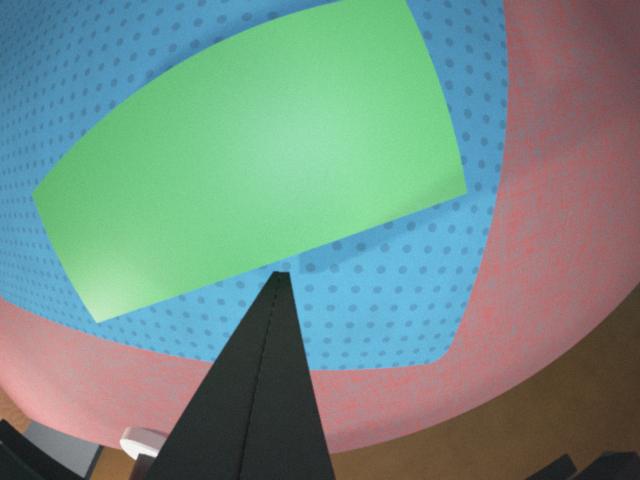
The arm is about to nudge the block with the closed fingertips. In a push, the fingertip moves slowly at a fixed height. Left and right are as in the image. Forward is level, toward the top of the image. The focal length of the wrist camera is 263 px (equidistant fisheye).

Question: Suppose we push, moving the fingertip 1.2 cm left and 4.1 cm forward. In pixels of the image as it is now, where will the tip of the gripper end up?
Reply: (246, 186)

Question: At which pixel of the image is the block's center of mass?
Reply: (205, 172)

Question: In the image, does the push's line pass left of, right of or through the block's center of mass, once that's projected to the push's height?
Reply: Right of it

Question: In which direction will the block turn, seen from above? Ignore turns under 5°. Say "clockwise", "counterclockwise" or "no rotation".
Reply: counterclockwise

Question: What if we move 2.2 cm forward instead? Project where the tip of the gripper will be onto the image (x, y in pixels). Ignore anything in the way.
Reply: (278, 234)

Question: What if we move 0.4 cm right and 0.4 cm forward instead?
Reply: (289, 274)
